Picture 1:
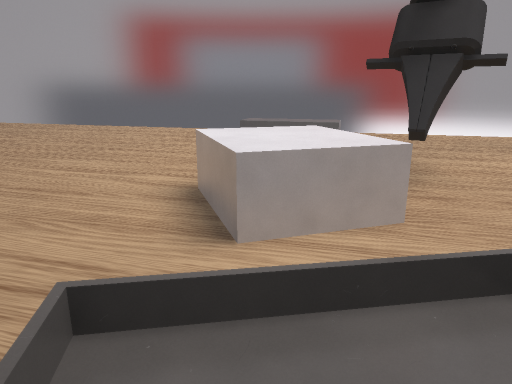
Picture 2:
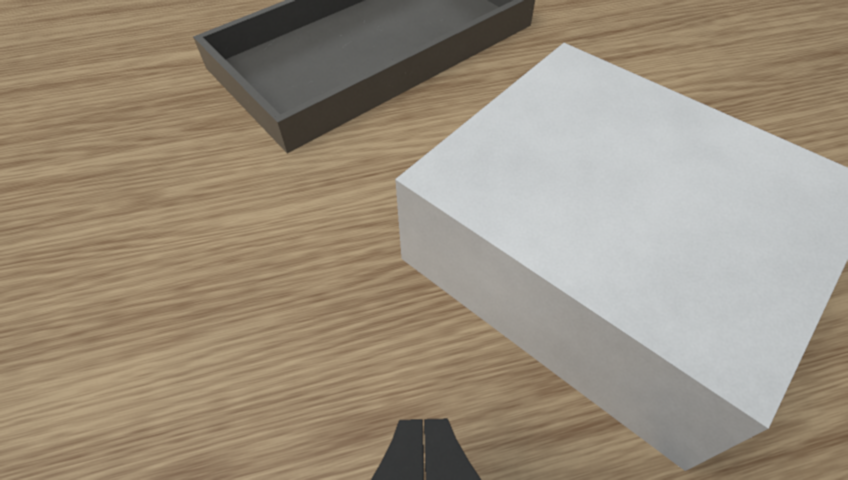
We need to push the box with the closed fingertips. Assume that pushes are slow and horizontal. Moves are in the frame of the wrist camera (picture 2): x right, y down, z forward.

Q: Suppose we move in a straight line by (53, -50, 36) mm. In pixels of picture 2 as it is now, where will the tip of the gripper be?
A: (582, 250)

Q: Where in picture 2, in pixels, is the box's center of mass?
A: (615, 225)

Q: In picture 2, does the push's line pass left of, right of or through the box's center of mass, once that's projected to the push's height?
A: Through it

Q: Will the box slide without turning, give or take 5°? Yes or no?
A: Yes

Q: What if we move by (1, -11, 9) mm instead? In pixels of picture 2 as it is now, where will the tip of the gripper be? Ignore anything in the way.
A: (426, 392)

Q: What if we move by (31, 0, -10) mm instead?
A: (554, 462)
